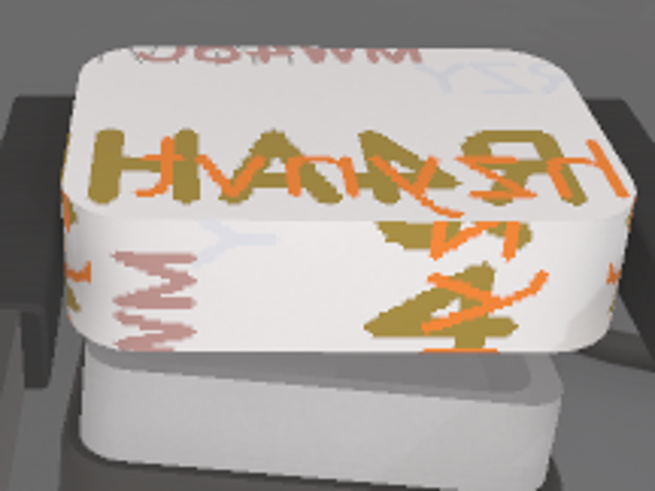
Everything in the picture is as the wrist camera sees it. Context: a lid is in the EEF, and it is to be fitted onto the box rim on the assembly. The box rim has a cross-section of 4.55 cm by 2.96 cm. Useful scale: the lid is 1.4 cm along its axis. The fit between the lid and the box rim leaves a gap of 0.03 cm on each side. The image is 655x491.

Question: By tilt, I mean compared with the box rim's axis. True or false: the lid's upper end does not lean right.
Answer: true
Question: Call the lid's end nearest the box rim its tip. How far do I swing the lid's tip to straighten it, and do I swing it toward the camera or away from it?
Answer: 8°, toward the camera
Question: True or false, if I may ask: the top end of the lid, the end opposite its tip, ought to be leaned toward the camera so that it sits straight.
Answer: False
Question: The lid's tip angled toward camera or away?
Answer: away
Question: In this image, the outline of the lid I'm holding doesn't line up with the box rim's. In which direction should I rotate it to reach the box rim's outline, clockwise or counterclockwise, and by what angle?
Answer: Clockwise, 2°.
